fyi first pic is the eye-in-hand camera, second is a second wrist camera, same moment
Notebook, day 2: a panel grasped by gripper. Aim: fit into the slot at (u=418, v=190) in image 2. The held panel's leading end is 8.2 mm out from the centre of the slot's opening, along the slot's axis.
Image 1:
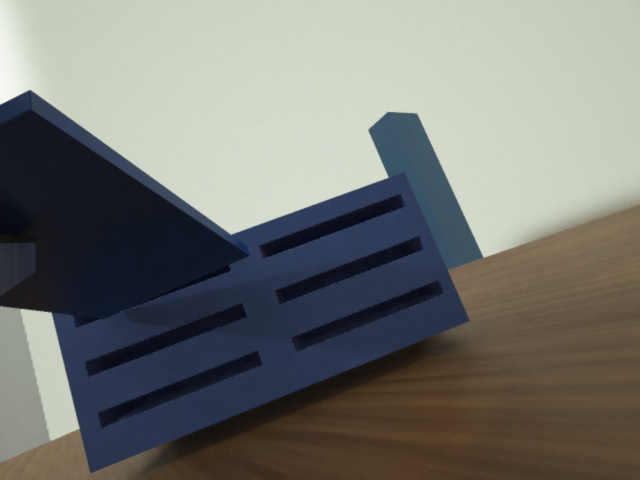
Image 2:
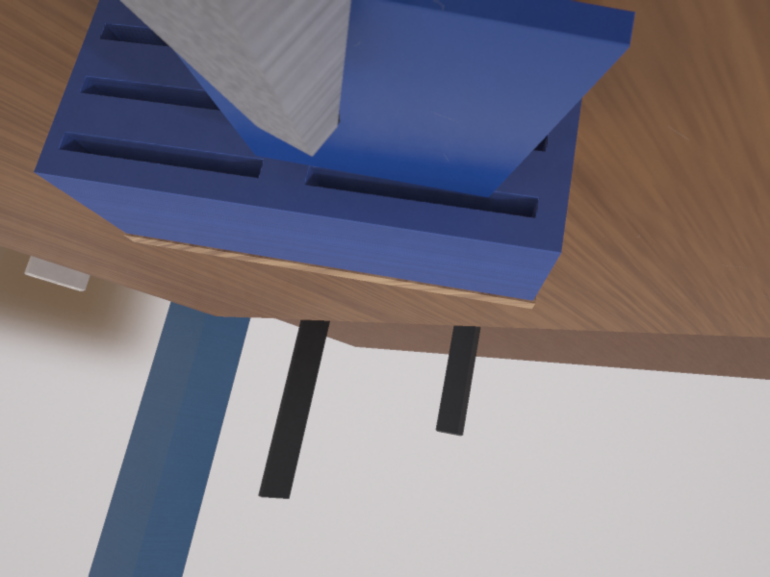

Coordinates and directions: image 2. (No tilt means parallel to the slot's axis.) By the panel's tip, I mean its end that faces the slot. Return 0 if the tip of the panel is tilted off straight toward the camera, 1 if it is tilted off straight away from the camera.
1
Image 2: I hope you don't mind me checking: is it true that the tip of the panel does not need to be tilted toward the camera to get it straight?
No
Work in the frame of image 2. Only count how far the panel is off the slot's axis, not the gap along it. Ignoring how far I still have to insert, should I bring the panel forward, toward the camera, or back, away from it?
I should bring it forward.
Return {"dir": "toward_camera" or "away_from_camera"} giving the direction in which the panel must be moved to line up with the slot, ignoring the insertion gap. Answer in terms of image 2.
{"dir": "toward_camera"}
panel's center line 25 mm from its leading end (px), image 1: [133, 269]
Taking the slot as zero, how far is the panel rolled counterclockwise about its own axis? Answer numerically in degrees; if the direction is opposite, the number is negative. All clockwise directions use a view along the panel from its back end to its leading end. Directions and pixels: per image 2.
1
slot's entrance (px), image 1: [152, 292]
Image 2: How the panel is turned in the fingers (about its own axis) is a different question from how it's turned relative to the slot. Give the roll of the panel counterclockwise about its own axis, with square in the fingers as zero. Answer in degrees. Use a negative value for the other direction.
24
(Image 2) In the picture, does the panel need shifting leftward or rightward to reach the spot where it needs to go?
It needs shifting rightward.
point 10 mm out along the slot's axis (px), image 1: [142, 291]
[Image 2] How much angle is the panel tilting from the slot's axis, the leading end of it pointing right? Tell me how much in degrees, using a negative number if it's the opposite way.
-4
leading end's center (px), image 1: [175, 282]
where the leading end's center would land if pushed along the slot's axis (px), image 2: [377, 181]
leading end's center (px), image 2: [373, 168]
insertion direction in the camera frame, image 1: [-0.01, 0.18, 0.98]
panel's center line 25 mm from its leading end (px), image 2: [372, 143]
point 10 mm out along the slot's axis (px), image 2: [416, 175]
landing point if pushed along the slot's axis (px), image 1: [182, 284]
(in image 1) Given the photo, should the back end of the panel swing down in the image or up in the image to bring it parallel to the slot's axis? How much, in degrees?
6° down
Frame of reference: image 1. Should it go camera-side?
No.
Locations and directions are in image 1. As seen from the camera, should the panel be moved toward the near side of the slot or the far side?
far
